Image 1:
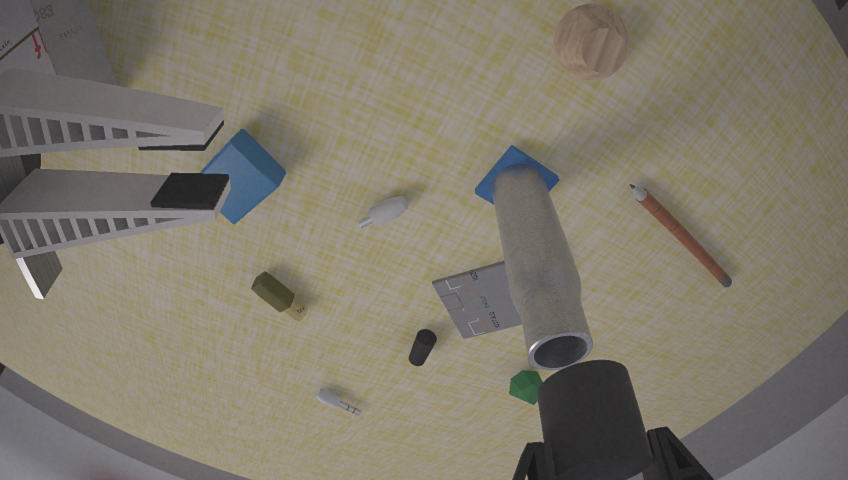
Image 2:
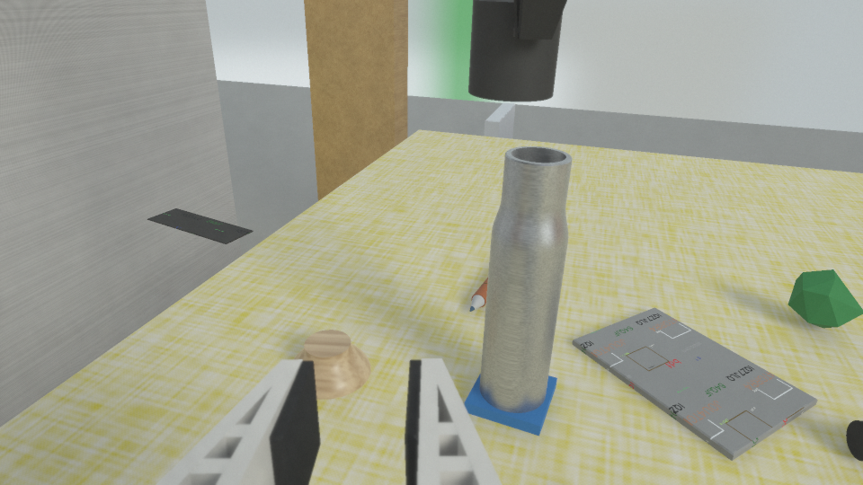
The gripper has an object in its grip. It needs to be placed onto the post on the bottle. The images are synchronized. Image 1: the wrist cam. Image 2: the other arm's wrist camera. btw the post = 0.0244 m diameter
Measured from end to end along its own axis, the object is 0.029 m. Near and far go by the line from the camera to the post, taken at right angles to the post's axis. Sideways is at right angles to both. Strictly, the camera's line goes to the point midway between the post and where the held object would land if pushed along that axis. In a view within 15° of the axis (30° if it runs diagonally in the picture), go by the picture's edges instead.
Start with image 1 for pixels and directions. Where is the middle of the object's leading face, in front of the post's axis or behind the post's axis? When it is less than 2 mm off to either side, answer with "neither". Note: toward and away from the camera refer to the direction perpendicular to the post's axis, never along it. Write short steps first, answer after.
Image 1: leading end at (583, 386), post at (560, 352)
Image 2: leading end at (510, 93), post at (538, 154)
Let g be the gap along the axis, d the offset away from image 1's camera, and s the offset to the right in image 1
s ≈ 4.7 mm
In image 1 it looks 11.9 mm out along the axis: 0.84 g + 0.55 d - 0.01 s = 11.9
In image 2 it looks -11.9 mm across the axis (right is positive): 0.74 d - 0.68 s = -11.9
Solving: g = 21.9 mm, d = -11.8 mm
Answer: in front
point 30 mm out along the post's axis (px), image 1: (576, 427)
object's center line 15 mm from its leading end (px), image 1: (592, 429)
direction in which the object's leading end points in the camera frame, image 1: [0.02, -0.63, 0.78]
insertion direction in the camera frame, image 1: [0.02, -0.63, 0.78]
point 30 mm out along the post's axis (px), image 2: (547, 69)
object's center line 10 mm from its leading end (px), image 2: (512, 63)
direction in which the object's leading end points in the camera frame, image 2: [-0.02, 0.90, 0.43]
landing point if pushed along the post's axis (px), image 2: (505, 155)
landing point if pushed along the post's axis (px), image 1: (569, 330)
